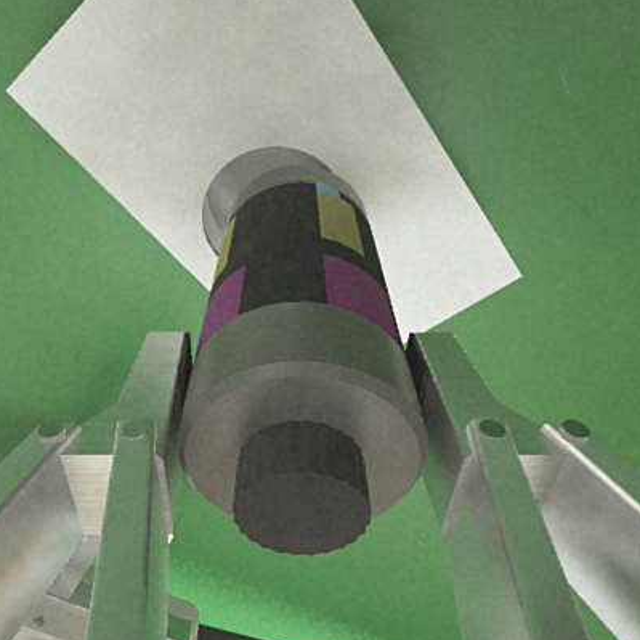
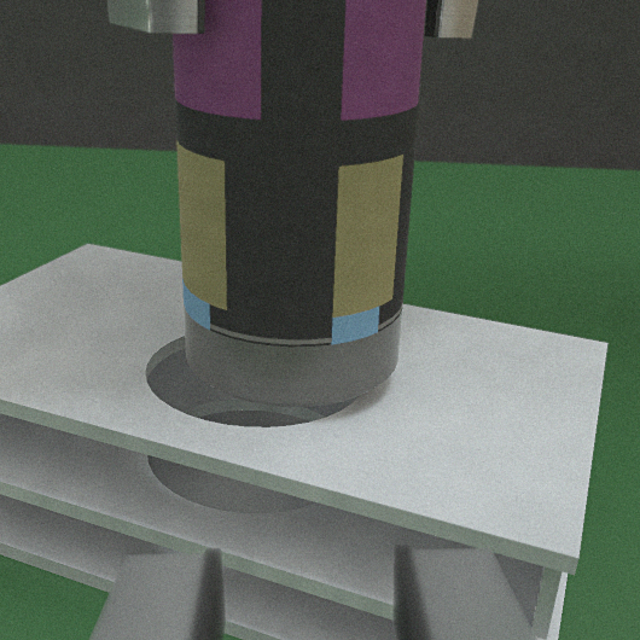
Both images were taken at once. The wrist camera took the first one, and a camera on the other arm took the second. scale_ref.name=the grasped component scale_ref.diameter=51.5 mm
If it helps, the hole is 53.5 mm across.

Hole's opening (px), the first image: (274, 219)
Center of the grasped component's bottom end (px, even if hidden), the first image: (296, 232)
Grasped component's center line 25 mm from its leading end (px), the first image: (297, 267)
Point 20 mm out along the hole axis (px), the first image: (275, 245)
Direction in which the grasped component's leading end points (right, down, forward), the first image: [0.06, -0.58, 0.81]
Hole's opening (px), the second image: (255, 370)
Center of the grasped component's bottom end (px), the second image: (291, 357)
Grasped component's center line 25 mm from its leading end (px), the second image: (293, 261)
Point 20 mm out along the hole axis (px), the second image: (258, 295)
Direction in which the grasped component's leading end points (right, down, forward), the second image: [-0.01, 0.90, 0.43]
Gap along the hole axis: 3.6 mm
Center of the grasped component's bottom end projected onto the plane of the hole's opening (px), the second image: (291, 370)
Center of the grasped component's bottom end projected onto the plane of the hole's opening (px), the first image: (296, 228)
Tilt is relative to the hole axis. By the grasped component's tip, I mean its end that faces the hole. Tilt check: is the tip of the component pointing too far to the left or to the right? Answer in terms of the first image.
right
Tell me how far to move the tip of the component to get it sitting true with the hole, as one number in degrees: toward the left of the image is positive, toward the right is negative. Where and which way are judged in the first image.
2°
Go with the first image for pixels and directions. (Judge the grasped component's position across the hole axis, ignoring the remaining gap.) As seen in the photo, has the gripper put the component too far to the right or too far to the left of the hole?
It has put it too far to the right.
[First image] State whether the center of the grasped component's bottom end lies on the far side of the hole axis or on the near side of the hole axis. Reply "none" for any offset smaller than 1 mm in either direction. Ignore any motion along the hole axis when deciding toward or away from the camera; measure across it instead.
Far side
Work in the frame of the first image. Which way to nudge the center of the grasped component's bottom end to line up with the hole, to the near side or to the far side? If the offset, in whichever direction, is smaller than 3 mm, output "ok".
Near side
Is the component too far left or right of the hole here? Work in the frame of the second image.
right
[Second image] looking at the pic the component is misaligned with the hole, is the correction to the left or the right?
to the left
